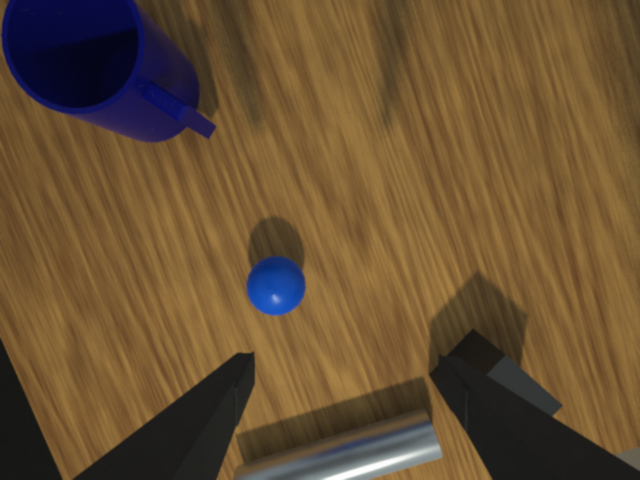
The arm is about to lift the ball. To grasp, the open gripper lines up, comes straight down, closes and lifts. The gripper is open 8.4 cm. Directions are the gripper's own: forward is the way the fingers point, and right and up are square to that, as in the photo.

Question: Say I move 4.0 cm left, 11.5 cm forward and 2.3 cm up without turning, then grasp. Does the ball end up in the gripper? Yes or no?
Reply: Yes

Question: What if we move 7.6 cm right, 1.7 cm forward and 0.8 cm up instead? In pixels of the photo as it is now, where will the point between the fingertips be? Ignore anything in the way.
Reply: [495, 340]

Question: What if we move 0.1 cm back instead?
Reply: [346, 370]

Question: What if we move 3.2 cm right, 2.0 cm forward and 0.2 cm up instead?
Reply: [406, 348]

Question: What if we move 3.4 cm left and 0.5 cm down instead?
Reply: [271, 378]

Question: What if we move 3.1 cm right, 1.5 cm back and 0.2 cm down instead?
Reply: [421, 391]

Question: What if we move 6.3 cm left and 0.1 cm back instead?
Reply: [207, 368]

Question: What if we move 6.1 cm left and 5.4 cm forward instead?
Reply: [241, 328]

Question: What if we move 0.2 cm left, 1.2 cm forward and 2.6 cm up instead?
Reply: [342, 307]
